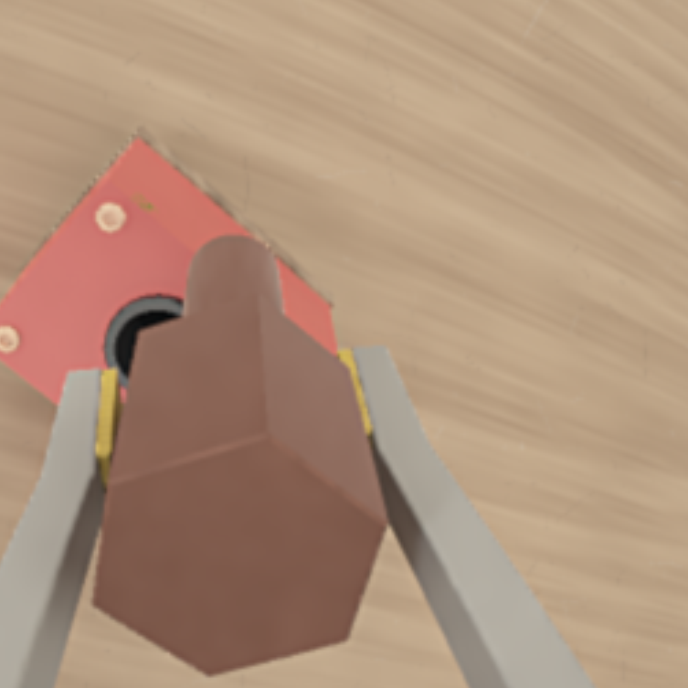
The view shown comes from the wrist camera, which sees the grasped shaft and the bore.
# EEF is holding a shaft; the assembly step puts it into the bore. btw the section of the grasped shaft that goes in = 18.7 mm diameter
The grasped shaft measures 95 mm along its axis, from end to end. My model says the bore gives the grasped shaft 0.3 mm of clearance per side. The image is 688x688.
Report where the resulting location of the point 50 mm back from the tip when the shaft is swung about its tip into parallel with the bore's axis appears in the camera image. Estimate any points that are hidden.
(224, 380)
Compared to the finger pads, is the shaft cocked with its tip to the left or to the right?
right
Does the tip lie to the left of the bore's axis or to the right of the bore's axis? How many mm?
right, 12.5 mm
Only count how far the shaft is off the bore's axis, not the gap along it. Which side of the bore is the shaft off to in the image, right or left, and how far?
Right, 12.5 mm
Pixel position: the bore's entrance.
(158, 351)
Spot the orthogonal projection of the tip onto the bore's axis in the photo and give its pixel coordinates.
(158, 353)
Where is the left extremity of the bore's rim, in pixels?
(114, 343)
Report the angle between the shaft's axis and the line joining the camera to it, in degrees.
20°
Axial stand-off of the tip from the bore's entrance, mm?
0.8 mm
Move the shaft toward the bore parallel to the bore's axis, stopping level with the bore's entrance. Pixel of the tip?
(233, 276)
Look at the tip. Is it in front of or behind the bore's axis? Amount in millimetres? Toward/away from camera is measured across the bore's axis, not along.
in front, 19.5 mm
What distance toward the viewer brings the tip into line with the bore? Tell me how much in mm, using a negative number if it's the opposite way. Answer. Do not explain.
-19.5
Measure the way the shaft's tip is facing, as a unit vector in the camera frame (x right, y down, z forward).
[-0.01, -0.50, 0.87]
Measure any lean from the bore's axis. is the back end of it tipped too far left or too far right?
right
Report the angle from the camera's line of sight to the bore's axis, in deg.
24°
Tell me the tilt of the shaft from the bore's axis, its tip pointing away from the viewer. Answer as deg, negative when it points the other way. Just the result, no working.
-1
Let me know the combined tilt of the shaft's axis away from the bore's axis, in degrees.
3°
